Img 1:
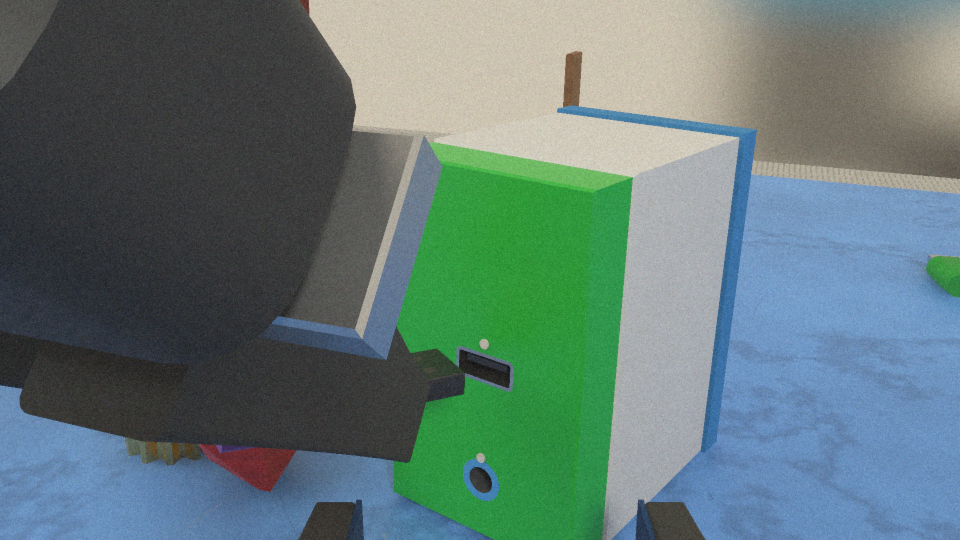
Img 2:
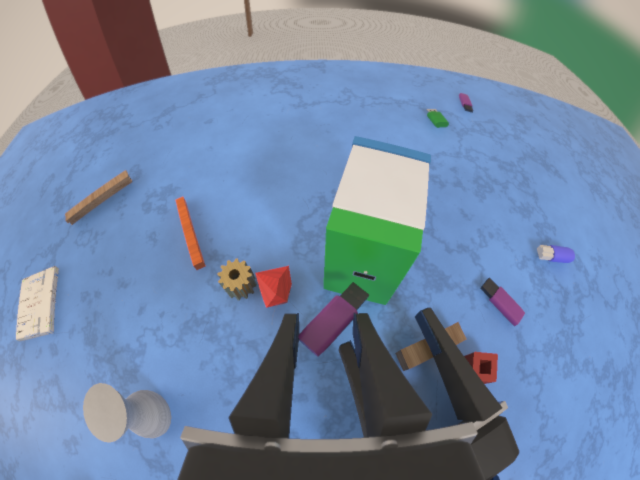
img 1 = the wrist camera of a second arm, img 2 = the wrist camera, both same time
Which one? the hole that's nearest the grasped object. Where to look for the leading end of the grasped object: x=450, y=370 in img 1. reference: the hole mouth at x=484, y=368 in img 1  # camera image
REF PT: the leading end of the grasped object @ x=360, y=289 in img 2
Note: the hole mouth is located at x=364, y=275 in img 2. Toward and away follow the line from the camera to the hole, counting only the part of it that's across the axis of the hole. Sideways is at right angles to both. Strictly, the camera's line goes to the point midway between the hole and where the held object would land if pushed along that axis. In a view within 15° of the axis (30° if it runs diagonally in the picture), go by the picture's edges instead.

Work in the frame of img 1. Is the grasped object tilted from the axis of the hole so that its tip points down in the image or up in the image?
down

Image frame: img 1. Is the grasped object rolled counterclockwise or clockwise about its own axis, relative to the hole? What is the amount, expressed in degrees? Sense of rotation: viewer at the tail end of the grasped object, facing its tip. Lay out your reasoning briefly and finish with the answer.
Across its tip, its midline runs from x=450, y=381 to x=451, y=359
Matched to the hole, that would run from x=450, y=381 to x=451, y=359
So it's rolled about 0°
Answer: 0°

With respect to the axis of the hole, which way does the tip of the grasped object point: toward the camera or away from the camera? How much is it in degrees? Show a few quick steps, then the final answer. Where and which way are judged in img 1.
If it were straight, the grasped object would be seen about 45° from end-on
It's seen about 66° from end-on
Its tail end leans 66 - 45 = 21° away from the camera, so its tip points toward the camera
Answer: 21° toward

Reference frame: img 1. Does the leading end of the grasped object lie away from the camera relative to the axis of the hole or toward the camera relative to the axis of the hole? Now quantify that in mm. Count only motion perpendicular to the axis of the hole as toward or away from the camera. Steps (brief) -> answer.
Img 1: tip at x=450, y=370, hole at x=484, y=368
Img 2: tip at x=360, y=289, hole at x=364, y=275
Let g be the gap along the axis, d the offset away from img 1's camera, and s the offset downward in img 1
s ≈ -2.7 mm
In img 1 it looks 5.6 mm out along the axis: 0.68 g + 0.73 d + 0.01 s = 5.6
In img 2 it looks -0.1 mm across the axis (right is positive): -0.81 d + 0.59 s = -0.1
Solving: g = 10.3 mm, d = -1.8 mm
Answer: 1.8 mm toward
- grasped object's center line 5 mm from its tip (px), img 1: x=426, y=375
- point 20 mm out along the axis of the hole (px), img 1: x=417, y=405
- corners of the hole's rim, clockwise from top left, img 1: x=459, y=348, x=510, y=365, x=509, y=388, x=459, y=370
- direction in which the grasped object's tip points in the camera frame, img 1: [0.89, -0.13, 0.45]
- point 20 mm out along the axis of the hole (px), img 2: x=356, y=307
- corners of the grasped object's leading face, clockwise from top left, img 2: x=353, y=281, x=369, y=294, x=368, y=297, x=352, y=284
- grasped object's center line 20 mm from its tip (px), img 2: x=337, y=315
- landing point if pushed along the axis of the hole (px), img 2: x=364, y=273
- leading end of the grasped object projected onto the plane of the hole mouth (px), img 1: x=483, y=352
